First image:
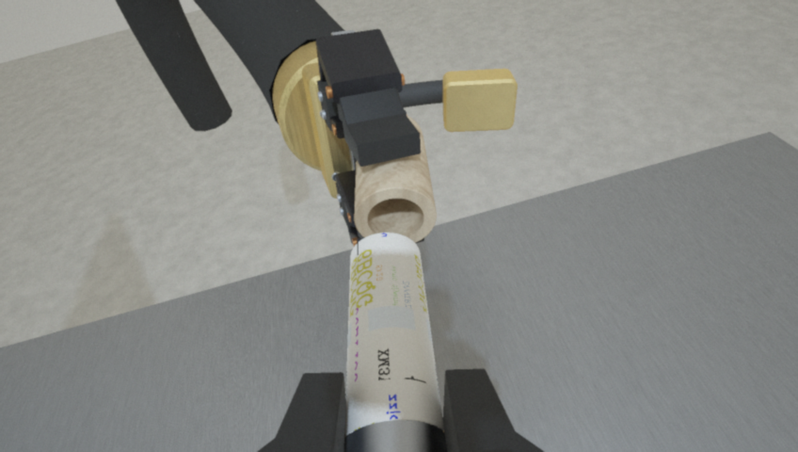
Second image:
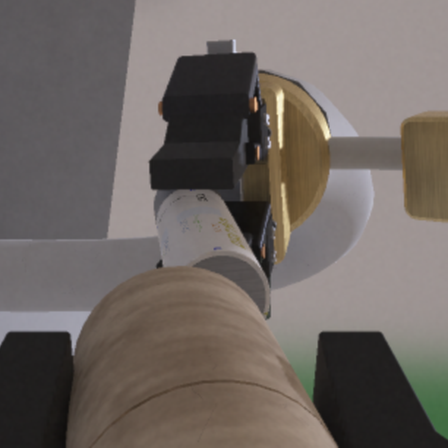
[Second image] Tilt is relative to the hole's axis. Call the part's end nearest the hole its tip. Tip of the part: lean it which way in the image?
Right
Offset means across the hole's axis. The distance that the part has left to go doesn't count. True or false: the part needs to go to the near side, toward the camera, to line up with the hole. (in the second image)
True
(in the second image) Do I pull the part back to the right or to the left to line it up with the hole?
left
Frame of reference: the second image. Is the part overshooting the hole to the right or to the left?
right
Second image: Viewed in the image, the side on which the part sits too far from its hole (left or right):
Right
